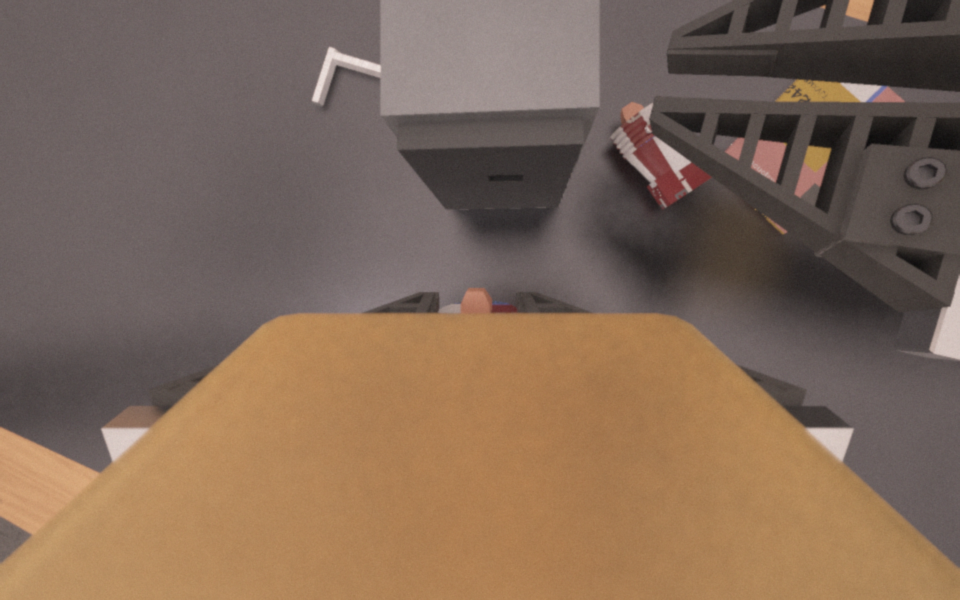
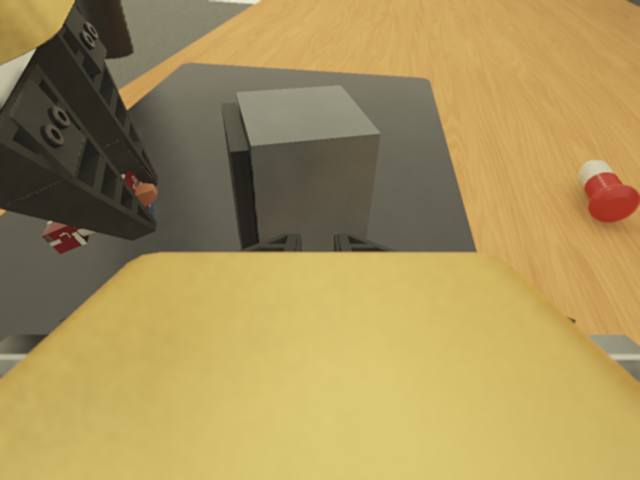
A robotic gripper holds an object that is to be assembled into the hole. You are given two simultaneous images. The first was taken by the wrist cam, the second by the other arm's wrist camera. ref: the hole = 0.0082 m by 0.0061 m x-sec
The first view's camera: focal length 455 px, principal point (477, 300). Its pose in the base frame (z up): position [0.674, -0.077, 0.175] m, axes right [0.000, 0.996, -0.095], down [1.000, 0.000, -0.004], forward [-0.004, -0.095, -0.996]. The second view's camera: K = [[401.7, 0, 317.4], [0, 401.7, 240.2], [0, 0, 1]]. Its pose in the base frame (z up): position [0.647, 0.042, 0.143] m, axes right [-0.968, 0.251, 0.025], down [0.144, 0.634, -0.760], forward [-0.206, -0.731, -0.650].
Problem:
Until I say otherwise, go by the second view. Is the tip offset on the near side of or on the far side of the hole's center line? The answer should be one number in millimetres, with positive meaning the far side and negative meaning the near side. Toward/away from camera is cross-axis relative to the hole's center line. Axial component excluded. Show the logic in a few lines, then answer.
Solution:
The second view: tip at (155, 190), hole at (233, 190)
The first view: tip at (475, 289), hole at (505, 178)
Let g be the gap along the axis, d the offset away from the second view's camera, and s the offset downward in the second view
s ≈ -3.1 mm
In the second view it looks 27.2 mm out along the axis: 1.0 g + 0.02 d = 27.2
In the first view it looks -7.5 mm across the axis (right is positive): -0.83 d + 0.56 s = -7.5
Solving: g = 27.1 mm, d = 6.9 mm
Answer: +6.9
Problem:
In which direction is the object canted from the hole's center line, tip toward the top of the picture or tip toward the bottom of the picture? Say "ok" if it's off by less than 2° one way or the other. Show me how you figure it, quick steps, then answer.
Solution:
Tip at (155, 190)
30 mm back along its center line: (76, 223)
If it were straight, that would be at (62, 200)
The difference has a component of 24.5 px toward the bottom of the picture
At about 2.93 px/mm, that's 24.5 / 2.93 = 8.4 mm
Its rear end leans asin(8.4 / 30) = 16° that way, so its tip points toward the top of the picture
Answer: Up
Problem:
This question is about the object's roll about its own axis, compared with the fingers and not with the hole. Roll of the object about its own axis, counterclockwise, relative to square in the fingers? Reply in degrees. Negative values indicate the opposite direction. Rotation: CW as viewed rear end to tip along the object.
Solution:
+8
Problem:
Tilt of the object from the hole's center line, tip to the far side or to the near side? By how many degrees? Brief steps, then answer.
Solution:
If it were straight, the object would be seen about 99° from end-on
It's seen about 107° from end-on
Its rear end leans 107 - 99 = 8° to the far side, so its tip points to the near side
Answer: Near side, 8°
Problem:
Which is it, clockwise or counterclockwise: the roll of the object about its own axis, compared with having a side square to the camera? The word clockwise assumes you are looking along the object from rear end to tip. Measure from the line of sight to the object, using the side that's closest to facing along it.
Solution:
Clockwise
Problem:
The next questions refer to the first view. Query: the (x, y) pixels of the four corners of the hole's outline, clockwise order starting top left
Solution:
(488, 175), (522, 174), (522, 181), (489, 182)
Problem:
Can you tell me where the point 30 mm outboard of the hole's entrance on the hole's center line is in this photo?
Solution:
(505, 301)
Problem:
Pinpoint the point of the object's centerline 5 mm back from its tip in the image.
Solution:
(476, 308)
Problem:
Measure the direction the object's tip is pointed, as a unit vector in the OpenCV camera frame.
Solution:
[-0.05, -0.95, -0.31]
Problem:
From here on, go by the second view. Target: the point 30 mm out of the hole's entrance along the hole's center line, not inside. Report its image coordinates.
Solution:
(143, 200)
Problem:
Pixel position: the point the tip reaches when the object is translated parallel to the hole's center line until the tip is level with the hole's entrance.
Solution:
(232, 181)
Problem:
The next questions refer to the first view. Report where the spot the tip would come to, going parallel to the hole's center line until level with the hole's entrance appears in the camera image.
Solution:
(475, 180)
